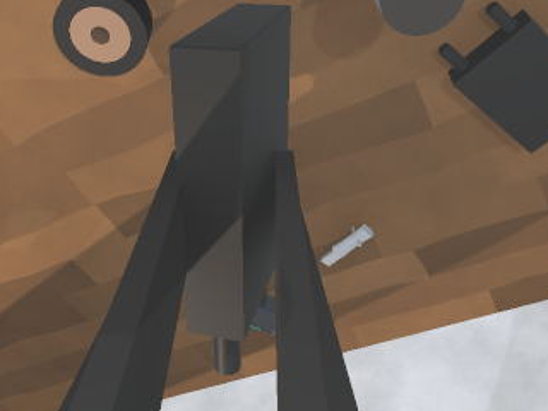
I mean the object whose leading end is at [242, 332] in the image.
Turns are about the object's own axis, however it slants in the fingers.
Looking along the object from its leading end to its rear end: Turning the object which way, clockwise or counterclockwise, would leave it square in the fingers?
clockwise

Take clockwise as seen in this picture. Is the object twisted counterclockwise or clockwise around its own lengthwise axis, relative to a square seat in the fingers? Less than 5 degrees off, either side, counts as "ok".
clockwise

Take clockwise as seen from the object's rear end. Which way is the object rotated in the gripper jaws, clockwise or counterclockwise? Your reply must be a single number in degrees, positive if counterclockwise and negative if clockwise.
-14

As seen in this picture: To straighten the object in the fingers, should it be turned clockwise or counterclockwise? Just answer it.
counterclockwise
